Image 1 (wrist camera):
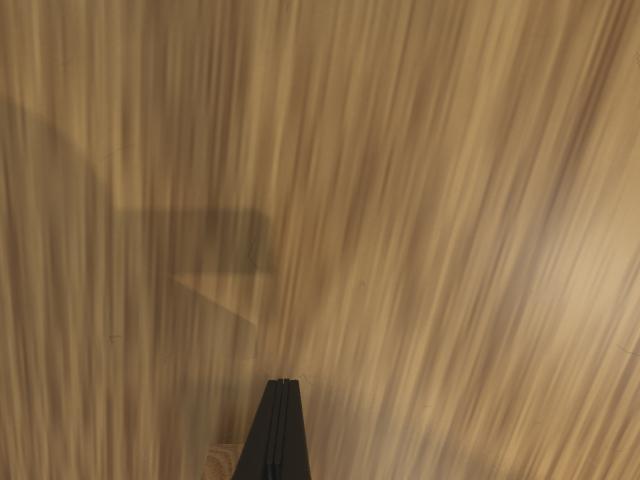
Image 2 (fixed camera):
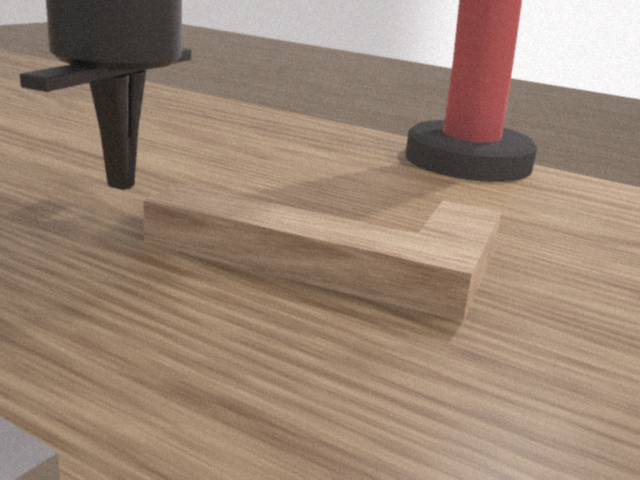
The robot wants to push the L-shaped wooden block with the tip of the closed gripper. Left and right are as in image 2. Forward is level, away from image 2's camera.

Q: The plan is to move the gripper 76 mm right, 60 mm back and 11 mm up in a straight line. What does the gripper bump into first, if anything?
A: The L-shaped wooden block
